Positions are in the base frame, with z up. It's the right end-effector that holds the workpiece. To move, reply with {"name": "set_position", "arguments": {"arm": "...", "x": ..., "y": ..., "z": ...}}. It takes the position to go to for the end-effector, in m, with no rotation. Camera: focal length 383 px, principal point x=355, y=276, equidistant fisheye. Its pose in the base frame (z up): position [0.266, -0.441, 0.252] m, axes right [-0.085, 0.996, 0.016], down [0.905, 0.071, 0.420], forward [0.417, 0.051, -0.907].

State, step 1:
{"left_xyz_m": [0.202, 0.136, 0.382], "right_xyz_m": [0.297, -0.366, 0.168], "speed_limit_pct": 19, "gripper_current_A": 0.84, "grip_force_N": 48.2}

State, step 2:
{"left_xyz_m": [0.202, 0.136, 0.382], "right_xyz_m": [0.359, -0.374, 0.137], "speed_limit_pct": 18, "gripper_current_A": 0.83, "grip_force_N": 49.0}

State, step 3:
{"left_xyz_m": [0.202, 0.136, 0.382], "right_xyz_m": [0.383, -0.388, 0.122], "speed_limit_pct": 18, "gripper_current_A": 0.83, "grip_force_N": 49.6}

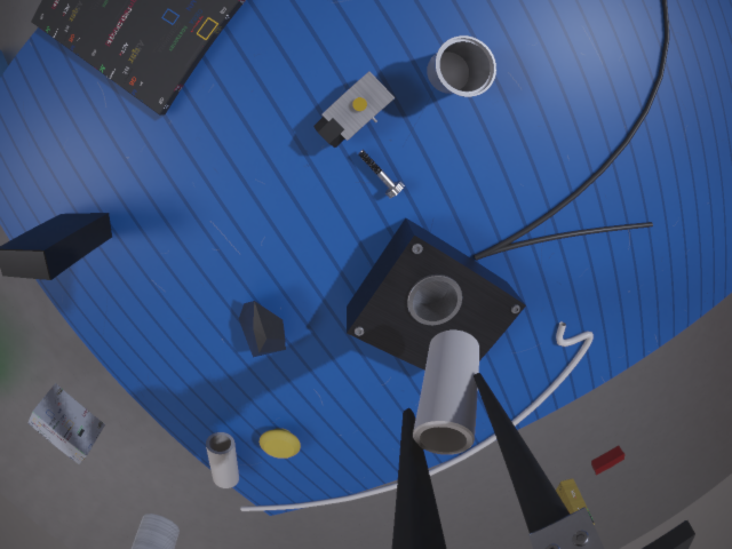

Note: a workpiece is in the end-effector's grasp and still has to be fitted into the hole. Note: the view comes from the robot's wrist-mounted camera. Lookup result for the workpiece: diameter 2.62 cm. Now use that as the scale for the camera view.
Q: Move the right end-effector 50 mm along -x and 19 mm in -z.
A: {"name": "set_position", "arguments": {"arm": "right", "x": 0.333, "y": -0.388, "z": 0.103}}

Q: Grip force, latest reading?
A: 49.6 N
